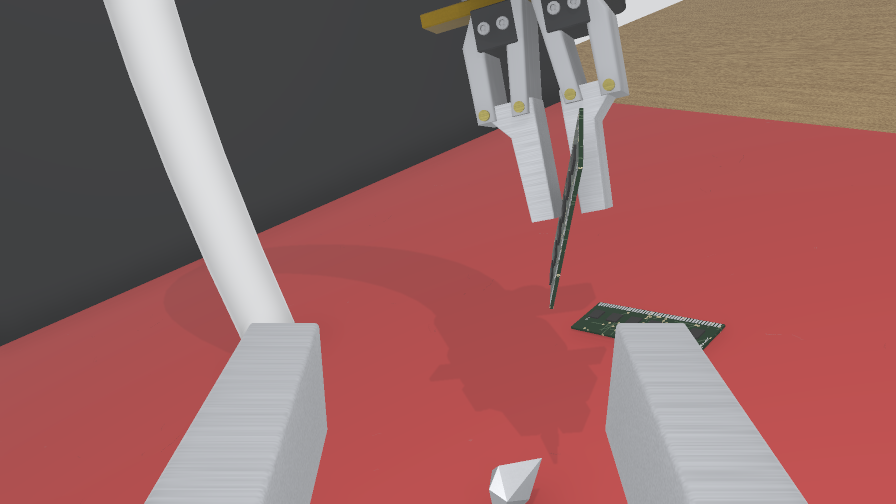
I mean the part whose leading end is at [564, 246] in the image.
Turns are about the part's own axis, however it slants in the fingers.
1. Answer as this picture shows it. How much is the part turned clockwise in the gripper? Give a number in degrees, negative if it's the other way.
24
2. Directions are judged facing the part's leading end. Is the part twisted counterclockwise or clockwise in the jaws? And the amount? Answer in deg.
clockwise, 24°
